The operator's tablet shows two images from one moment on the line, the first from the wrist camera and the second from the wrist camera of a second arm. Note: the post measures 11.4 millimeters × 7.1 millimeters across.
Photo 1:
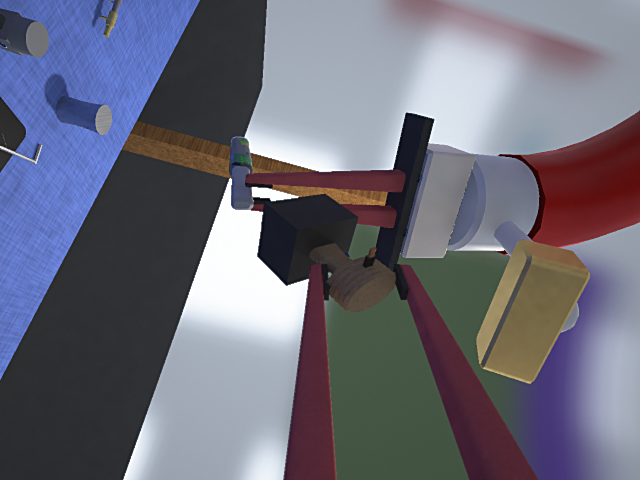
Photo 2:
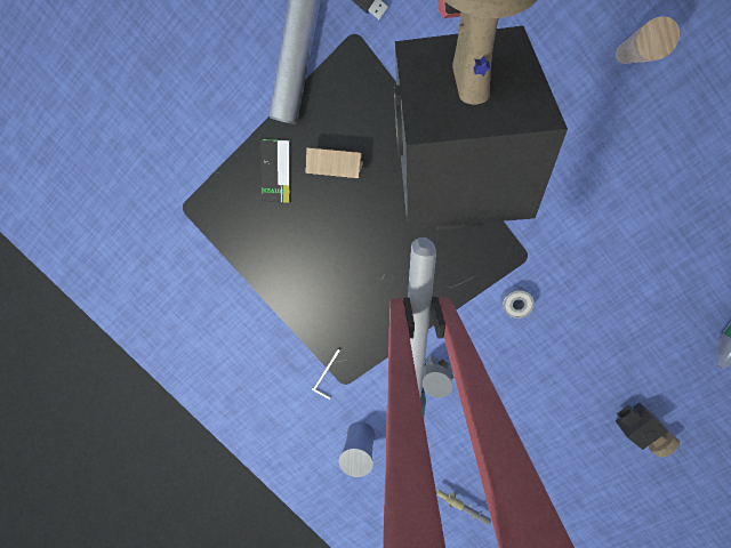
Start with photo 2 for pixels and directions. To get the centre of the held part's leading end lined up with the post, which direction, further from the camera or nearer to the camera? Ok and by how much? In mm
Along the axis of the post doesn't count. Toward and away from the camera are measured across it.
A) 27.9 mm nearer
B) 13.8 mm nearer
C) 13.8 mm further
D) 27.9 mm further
C
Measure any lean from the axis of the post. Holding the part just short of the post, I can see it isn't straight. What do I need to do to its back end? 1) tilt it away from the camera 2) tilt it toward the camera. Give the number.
1
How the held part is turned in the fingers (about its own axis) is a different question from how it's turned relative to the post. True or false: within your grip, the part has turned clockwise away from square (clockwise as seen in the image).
True
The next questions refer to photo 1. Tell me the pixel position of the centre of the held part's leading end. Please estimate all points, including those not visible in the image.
[276, 211]
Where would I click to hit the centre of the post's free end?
[242, 205]
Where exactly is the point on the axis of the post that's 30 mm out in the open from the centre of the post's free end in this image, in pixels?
[243, 229]
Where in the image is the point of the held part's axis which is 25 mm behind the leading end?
[309, 239]
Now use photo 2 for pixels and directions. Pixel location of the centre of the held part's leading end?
[455, 204]
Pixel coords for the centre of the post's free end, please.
[424, 242]
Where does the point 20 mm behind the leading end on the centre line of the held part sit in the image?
[463, 140]
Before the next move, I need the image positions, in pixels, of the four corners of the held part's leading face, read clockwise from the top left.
[429, 183], [473, 179], [484, 227], [435, 231]
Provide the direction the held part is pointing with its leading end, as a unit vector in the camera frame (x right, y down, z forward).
[0.11, 0.52, 0.84]
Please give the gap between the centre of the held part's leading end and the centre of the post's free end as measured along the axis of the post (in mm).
17.8
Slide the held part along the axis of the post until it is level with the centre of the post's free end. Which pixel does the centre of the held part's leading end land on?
[447, 266]
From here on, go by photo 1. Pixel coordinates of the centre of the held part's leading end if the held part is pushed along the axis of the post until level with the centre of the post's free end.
[273, 198]
